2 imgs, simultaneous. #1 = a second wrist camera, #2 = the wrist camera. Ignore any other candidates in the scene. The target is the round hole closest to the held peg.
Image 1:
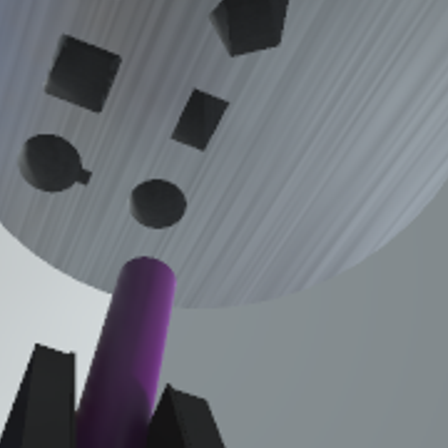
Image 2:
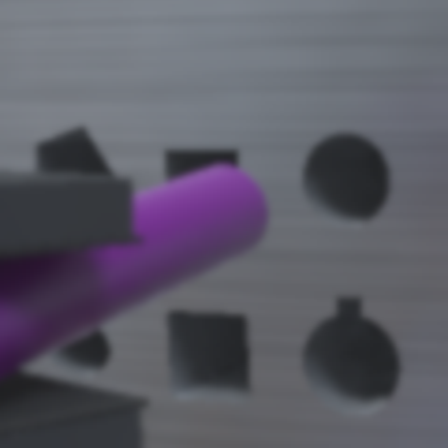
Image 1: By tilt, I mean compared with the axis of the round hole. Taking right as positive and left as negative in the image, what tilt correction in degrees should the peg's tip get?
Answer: -4°

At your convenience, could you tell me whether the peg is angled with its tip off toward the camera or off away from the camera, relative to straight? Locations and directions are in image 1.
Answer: Away

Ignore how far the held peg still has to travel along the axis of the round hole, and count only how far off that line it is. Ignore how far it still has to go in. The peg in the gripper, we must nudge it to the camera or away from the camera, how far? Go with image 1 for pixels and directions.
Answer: Away from the camera, 3.5 mm.

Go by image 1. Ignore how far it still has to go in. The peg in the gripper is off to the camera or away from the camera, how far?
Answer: To the camera, 3.5 mm.
